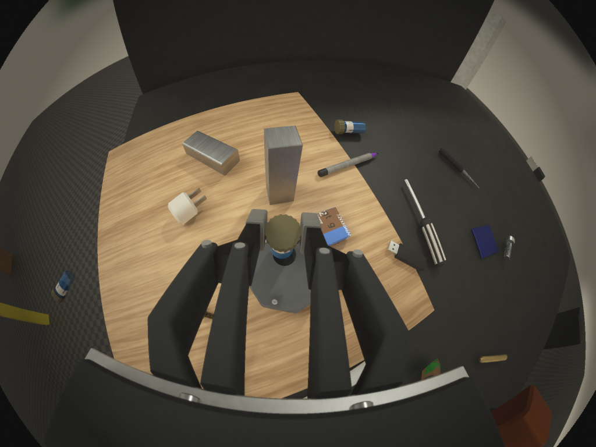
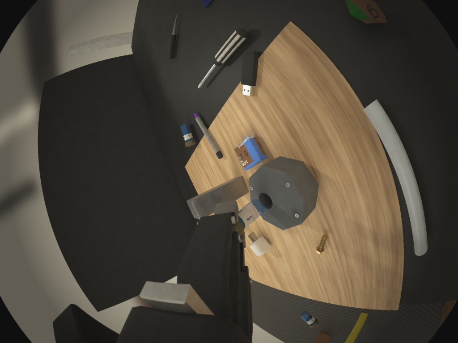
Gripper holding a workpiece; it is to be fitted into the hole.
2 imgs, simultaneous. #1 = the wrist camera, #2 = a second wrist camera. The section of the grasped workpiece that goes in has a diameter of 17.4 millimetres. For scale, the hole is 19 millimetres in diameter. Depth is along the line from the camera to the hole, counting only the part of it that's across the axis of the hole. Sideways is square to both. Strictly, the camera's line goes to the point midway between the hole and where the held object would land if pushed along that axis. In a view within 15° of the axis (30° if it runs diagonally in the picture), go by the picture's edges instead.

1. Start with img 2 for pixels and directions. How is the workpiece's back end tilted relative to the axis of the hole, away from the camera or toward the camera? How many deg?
toward, 4°
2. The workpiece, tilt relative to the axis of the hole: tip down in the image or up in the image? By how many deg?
up, 3°
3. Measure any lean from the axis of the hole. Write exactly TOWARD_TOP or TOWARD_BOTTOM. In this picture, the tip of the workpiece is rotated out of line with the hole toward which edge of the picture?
TOWARD_TOP
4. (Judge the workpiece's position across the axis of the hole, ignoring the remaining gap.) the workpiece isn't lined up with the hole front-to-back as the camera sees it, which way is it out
back, away from the camera
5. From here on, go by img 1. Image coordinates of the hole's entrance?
[284, 254]
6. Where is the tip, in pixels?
[281, 248]
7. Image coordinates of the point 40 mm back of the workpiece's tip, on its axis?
[283, 233]
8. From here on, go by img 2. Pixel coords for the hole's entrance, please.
[265, 200]
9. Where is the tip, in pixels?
[259, 205]
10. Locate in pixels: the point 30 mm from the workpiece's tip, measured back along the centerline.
[239, 221]
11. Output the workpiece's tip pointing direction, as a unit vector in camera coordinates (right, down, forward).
[0.71, -0.37, 0.60]
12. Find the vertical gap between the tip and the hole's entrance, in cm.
0.75 cm
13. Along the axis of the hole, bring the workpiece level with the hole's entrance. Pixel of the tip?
[263, 202]
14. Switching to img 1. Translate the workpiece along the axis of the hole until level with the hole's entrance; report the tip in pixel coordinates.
[281, 250]
